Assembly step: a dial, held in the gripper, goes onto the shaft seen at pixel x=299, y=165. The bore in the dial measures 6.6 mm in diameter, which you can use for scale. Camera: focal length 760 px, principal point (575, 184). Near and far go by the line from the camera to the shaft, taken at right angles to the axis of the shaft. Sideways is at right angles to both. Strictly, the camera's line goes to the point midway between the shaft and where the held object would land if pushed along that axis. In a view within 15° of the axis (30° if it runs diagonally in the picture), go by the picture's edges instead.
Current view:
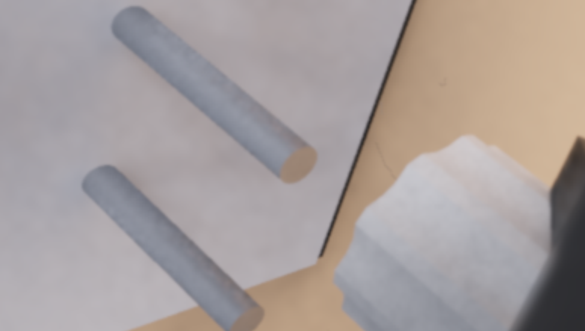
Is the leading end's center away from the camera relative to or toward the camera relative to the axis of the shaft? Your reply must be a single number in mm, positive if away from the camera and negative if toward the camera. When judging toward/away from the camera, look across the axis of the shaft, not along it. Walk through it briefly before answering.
Leading end at (423, 227), shaft at (299, 165)
Gap along the axis ≈ 25.8 mm
Pushed straight on, it lands at (282, 112)
Its miss has a component of 48.4 px toward the camera
Scale that way ≈ 4.58 px/mm
Offset = 48.4 / 4.58 = 10.6 mm
Answer: -10.6
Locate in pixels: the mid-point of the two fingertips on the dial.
(519, 285)
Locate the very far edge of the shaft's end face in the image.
(309, 173)
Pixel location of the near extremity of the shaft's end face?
(288, 157)
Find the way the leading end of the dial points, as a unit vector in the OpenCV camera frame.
[-0.76, -0.56, 0.33]
